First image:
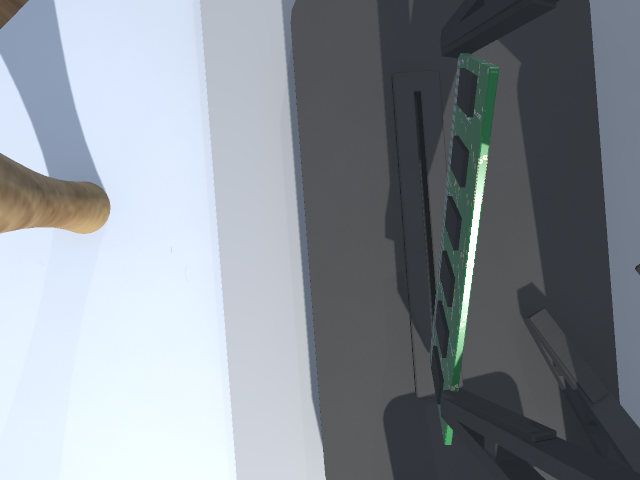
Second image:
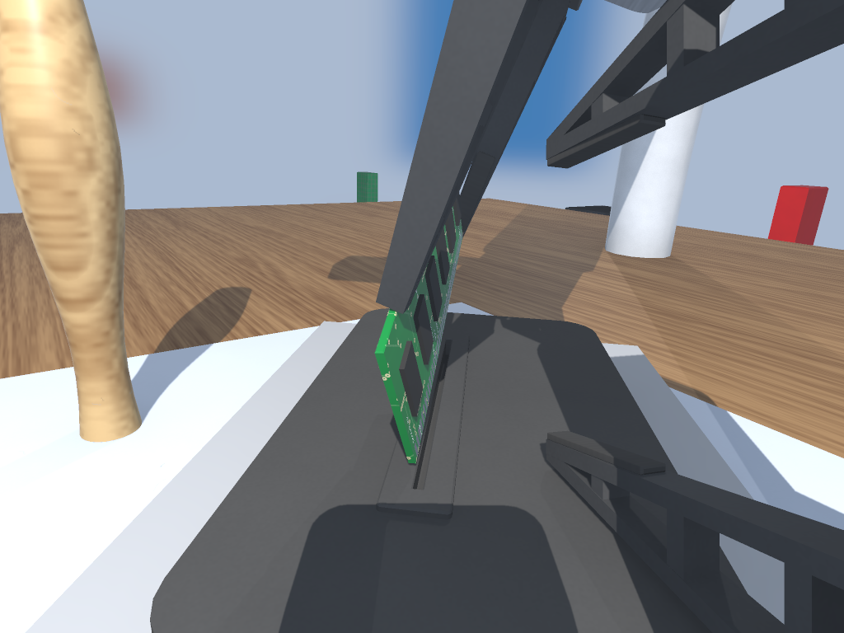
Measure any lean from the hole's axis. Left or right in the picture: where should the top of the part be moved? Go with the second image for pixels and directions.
Right
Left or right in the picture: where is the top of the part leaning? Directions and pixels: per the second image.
Left
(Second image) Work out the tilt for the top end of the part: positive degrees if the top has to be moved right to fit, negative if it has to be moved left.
+9.9°
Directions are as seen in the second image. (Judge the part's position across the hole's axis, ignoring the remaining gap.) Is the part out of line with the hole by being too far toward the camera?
No
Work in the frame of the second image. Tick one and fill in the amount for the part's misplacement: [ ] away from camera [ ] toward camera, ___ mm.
Away from camera, 2.0 mm
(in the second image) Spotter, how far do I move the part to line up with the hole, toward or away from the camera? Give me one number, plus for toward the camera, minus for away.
+2.0 mm
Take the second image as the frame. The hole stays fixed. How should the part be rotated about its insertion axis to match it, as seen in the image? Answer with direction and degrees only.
counterclockwise 4.4 degrees
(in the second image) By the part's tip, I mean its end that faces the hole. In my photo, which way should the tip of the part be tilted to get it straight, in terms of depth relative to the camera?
Toward the camera
